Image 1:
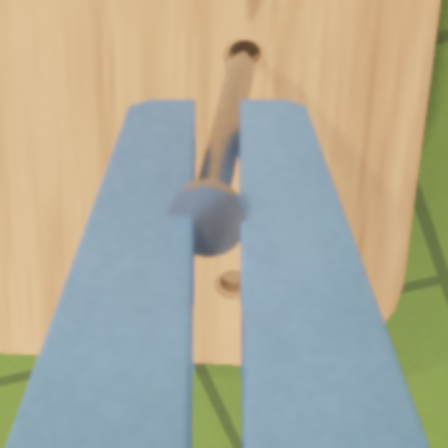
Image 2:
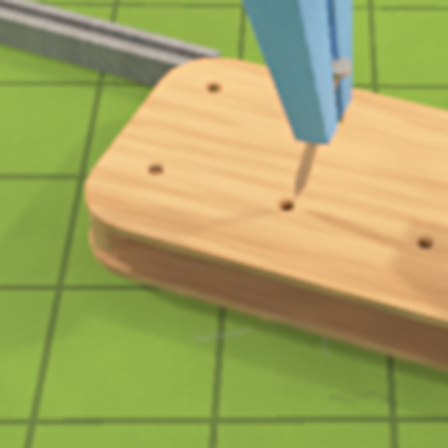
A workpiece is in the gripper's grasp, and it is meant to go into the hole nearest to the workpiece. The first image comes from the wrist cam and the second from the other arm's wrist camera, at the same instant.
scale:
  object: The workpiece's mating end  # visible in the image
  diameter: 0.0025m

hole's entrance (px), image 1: (244,56)
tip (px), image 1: (244,53)
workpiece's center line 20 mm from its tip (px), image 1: (223,146)
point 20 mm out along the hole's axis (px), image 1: (238,191)
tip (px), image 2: (296,197)
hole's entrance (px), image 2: (286,204)
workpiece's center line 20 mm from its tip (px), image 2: (319,117)
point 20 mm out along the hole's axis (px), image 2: (287,122)
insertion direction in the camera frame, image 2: [-0.05, 0.81, 0.58]
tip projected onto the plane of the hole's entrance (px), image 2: (295,206)
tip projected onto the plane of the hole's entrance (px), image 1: (244,39)

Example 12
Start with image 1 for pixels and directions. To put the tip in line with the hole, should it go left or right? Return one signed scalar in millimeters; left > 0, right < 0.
-0.1

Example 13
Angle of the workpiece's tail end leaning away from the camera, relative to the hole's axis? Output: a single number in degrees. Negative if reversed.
-11

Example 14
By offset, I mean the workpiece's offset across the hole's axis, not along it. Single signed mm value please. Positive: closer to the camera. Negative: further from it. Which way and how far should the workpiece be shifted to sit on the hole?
-1.8

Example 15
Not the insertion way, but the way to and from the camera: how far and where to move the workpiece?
1.8 mm farther from the camera

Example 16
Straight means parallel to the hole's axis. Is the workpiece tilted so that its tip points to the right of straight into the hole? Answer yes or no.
yes

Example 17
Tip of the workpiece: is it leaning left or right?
Right.
